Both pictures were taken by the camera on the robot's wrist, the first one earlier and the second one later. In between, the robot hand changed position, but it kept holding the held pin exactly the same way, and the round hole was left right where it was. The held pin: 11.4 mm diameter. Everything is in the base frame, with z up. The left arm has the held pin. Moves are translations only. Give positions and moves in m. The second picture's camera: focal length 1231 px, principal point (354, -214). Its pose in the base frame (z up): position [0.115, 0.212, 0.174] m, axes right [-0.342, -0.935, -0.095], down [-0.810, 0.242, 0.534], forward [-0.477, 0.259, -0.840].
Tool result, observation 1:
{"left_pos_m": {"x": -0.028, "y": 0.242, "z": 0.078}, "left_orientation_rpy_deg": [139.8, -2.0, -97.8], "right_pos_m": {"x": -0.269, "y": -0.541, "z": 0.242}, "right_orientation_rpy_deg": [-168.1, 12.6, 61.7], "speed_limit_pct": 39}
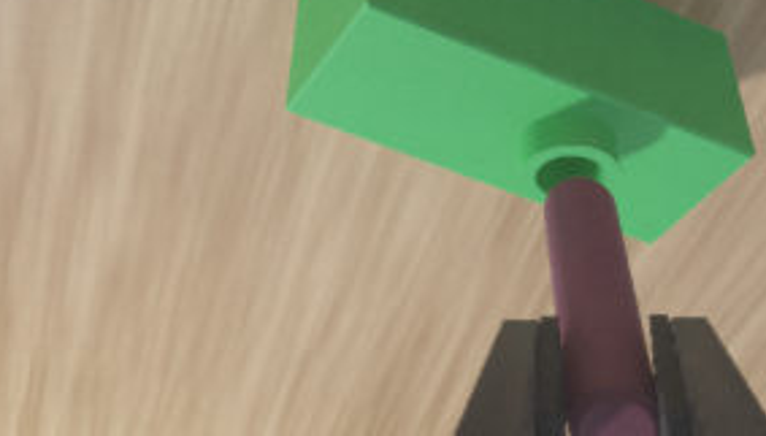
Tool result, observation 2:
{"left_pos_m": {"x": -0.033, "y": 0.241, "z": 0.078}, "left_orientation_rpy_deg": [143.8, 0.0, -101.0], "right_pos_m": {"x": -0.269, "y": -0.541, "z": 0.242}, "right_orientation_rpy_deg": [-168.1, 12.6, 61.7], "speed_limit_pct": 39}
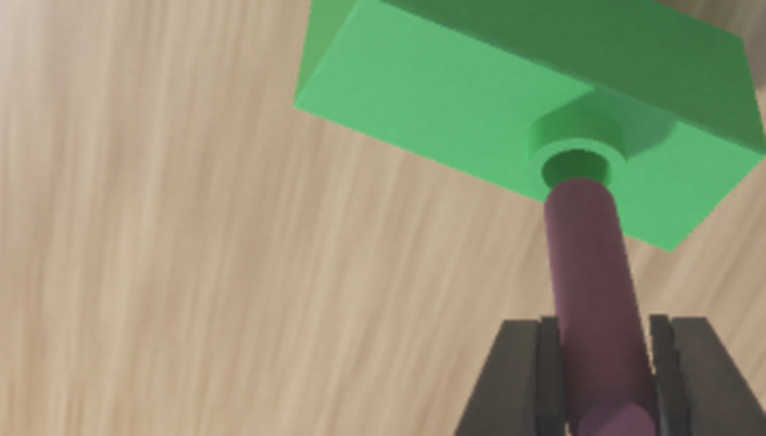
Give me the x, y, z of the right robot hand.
{"x": -0.269, "y": -0.541, "z": 0.242}
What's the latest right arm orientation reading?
[-168.1, 12.6, 61.7]
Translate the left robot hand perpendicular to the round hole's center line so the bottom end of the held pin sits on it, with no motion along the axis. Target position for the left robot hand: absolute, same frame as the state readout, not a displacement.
{"x": -0.036, "y": 0.242, "z": 0.078}
